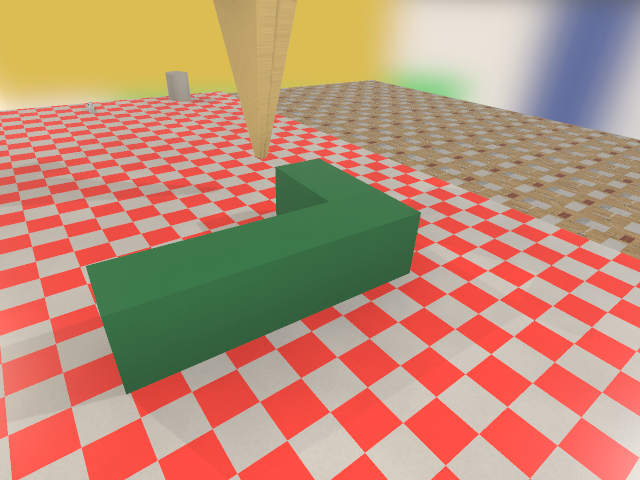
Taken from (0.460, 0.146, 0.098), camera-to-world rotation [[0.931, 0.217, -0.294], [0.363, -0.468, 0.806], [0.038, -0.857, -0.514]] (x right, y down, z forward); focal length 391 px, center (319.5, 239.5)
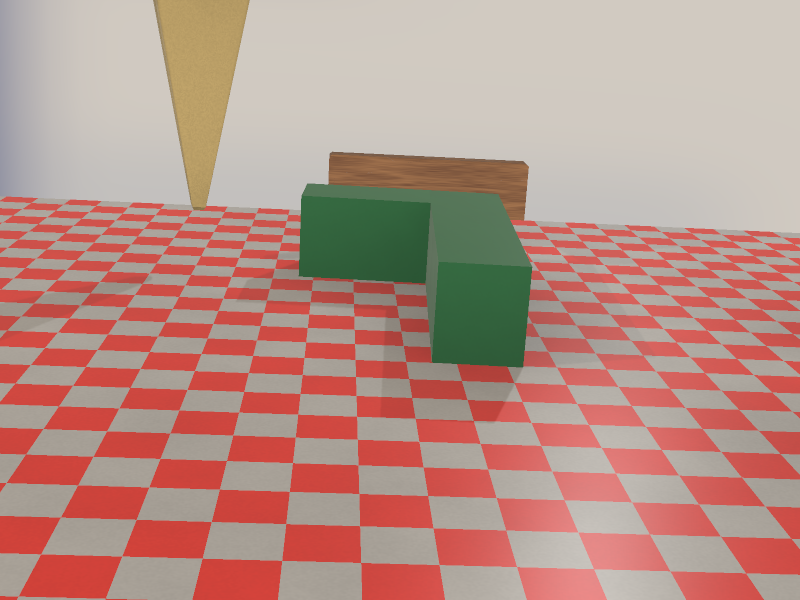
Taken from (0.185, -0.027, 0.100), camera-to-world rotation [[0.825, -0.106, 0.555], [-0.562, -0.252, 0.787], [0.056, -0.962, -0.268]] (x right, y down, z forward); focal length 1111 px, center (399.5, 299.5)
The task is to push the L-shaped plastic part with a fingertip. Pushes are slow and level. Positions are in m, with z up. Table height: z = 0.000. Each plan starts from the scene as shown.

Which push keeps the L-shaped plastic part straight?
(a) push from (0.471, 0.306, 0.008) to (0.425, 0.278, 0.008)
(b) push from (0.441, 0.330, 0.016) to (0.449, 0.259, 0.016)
(a)
